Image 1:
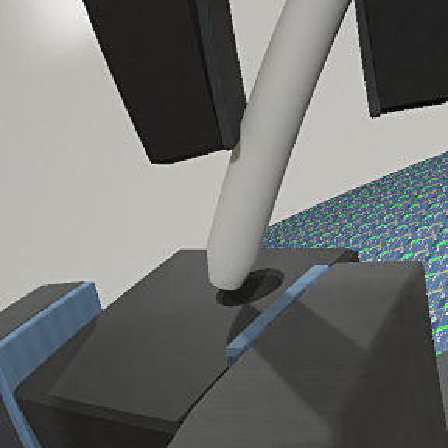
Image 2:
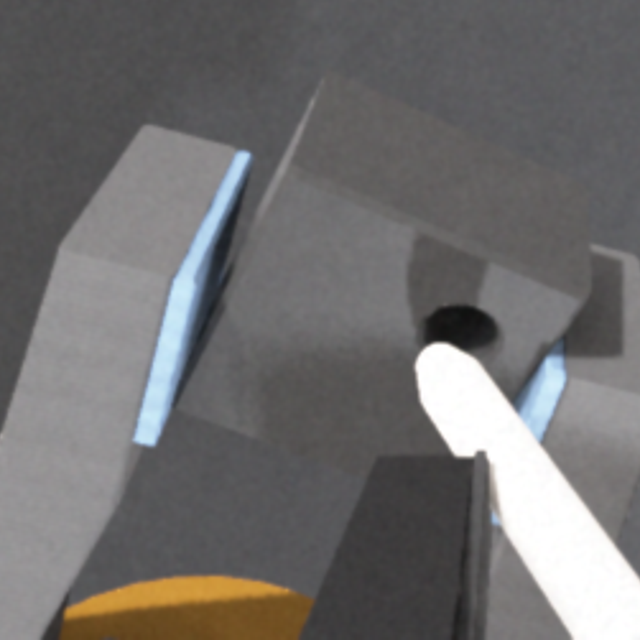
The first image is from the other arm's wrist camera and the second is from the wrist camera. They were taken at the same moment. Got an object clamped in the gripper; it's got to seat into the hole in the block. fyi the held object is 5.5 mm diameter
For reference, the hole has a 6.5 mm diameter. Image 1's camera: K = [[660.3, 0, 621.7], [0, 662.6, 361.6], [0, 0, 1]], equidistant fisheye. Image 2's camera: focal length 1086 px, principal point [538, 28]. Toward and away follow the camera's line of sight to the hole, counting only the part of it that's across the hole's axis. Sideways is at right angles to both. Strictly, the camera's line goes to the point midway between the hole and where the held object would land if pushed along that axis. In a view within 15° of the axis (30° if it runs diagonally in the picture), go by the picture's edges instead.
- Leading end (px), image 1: [225, 281]
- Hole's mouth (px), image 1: [250, 286]
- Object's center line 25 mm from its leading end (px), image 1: [307, 27]
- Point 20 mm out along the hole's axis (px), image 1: [198, 88]
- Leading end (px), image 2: [435, 360]
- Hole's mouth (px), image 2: [460, 337]
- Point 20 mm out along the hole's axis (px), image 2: [435, 544]
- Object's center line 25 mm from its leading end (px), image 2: [594, 589]
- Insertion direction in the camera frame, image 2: [0.02, -0.45, 0.89]
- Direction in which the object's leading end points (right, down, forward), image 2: [-0.49, -0.36, 0.79]
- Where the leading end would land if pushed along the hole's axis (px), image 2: [437, 347]
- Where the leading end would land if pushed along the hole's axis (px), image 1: [230, 296]
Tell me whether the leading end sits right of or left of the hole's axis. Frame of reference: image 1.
Left
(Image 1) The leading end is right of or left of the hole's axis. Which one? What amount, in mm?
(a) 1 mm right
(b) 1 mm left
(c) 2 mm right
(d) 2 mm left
d
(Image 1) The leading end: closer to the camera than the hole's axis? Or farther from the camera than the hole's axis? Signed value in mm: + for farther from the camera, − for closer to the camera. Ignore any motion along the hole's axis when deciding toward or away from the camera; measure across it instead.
0
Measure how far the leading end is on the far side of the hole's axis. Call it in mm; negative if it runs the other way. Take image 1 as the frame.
0
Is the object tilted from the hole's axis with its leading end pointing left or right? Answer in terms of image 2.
Left
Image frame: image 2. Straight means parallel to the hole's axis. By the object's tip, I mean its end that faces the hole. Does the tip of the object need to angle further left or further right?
Further right
